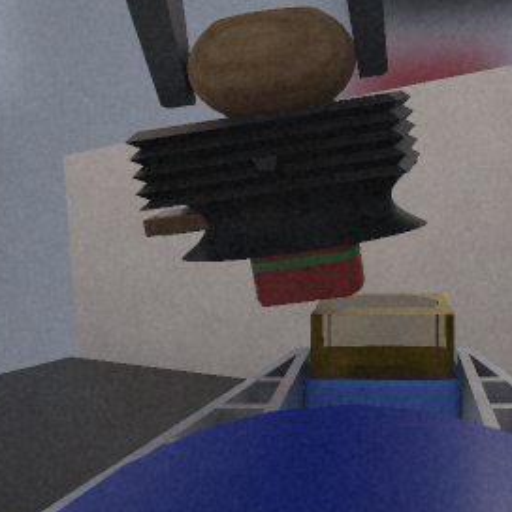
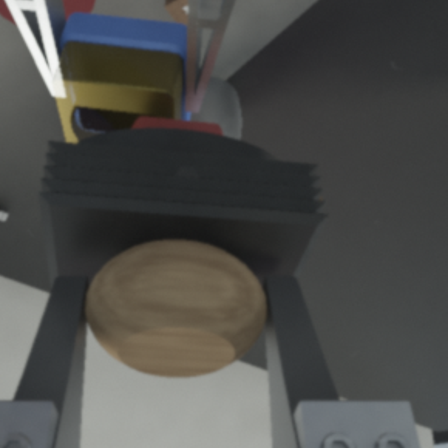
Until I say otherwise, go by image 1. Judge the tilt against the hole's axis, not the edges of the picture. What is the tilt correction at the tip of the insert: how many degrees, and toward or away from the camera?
7° toward the camera
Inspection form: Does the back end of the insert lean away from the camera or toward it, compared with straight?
The back end leans 7° toward the camera.
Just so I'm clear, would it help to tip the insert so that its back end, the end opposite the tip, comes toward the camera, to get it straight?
No
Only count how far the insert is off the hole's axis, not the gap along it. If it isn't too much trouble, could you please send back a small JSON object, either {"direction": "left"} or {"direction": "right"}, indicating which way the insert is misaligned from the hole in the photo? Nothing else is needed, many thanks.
{"direction": "left"}
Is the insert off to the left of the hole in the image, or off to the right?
It's off to the left.
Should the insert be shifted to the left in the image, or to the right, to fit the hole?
It should be shifted to the right.
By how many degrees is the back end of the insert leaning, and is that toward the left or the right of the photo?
9°, toward the left.
